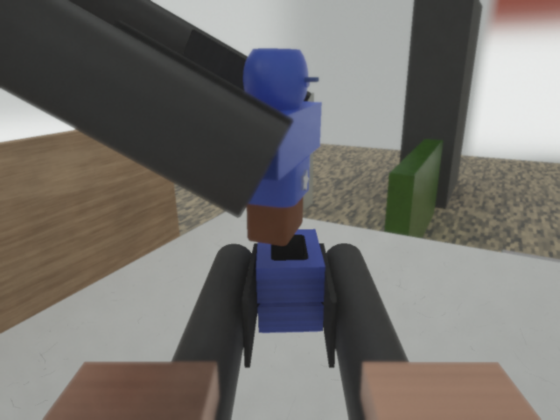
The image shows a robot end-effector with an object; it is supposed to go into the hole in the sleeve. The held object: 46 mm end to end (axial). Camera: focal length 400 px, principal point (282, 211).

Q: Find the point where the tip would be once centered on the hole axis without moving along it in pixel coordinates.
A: (288, 213)

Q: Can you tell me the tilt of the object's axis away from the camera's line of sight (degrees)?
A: 67°

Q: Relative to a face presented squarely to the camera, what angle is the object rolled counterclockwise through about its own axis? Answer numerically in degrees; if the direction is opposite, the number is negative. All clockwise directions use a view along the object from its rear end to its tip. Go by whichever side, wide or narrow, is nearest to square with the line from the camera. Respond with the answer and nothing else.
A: -19

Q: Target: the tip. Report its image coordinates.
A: (276, 231)

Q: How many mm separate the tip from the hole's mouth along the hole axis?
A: 11.4 mm

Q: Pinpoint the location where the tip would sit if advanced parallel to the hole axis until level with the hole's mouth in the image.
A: (276, 268)

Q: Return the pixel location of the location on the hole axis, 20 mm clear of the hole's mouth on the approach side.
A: (288, 186)

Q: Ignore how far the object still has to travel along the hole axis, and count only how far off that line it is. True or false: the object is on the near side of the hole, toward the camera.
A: True

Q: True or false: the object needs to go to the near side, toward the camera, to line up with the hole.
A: False

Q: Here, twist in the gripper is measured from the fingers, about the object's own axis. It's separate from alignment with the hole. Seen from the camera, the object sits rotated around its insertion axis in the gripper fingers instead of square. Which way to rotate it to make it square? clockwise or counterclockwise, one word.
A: counterclockwise

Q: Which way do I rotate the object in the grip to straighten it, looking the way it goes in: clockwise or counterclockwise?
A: counterclockwise

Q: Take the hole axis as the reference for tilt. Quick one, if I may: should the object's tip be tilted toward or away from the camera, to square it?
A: Away

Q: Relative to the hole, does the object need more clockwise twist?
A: No.

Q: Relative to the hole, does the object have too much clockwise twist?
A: Yes.

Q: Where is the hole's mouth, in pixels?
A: (288, 246)

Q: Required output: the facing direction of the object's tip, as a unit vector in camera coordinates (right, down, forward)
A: [-0.01, 0.94, 0.35]

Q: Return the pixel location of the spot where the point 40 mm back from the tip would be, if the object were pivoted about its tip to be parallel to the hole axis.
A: (273, 77)
